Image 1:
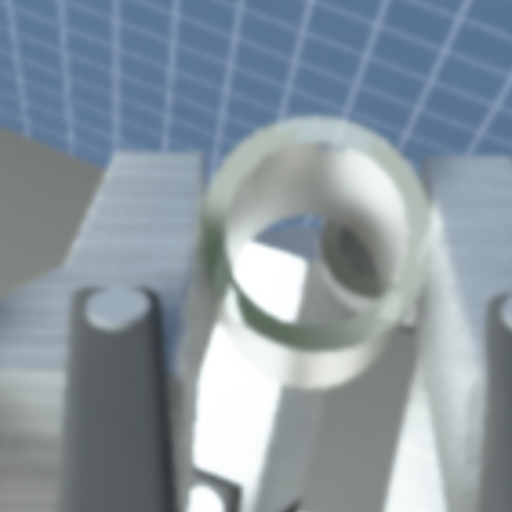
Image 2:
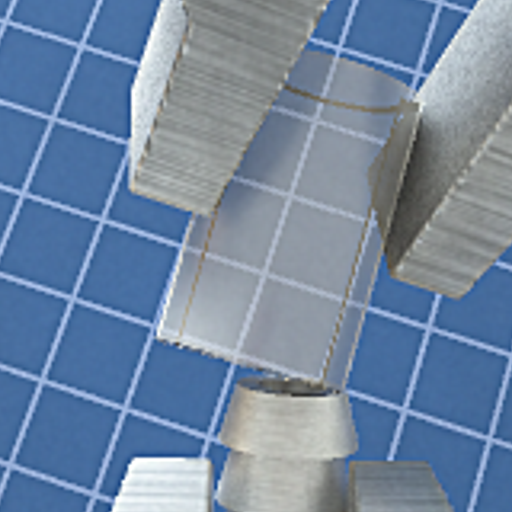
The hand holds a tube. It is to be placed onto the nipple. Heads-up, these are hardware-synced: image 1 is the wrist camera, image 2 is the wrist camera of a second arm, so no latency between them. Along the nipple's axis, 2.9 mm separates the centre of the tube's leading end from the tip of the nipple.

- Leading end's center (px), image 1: (307, 288)
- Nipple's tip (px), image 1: (373, 241)
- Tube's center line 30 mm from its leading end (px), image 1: (316, 235)
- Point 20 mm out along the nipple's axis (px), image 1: (334, 222)
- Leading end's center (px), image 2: (248, 367)
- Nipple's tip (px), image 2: (291, 385)
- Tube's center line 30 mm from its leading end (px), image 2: (325, 99)
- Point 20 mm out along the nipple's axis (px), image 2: (302, 206)
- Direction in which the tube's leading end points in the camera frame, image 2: [-0.28, 0.95, -0.10]
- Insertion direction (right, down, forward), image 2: [-0.06, 1.00, 0.06]
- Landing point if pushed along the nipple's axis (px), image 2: (246, 394)
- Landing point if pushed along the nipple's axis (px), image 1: (313, 290)
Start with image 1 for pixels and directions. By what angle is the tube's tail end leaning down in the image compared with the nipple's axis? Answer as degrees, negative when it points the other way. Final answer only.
-5
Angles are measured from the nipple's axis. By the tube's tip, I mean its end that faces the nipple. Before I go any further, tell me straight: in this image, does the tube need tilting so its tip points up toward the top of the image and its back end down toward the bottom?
Yes
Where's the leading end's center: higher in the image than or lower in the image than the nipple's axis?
Lower
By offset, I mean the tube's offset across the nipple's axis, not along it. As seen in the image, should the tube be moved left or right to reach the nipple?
Right
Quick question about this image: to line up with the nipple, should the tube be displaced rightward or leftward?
It should be displaced rightward.
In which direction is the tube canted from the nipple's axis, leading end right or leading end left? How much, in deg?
Left, 15°
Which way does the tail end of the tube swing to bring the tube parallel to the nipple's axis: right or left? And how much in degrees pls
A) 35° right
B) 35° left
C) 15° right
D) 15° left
D
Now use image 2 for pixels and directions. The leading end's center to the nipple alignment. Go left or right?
Right
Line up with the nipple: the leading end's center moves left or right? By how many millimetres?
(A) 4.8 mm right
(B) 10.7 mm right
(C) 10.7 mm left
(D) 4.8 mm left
A
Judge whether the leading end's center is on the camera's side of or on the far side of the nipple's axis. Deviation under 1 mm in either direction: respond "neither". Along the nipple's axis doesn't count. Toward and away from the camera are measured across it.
Camera's side
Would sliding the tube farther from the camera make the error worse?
No
